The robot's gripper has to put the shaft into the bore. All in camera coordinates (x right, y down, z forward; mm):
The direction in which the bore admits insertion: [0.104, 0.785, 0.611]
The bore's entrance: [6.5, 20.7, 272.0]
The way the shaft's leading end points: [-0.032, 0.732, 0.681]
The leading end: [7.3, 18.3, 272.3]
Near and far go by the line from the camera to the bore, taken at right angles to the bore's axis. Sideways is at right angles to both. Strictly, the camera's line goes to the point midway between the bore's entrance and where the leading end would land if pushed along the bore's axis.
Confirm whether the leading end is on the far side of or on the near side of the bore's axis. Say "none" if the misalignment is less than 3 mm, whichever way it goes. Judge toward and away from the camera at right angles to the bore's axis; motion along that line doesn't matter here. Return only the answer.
none
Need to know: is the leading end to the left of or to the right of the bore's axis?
right
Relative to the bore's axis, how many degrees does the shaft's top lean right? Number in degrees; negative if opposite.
7
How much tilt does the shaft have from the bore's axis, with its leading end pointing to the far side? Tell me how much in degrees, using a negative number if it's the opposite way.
6
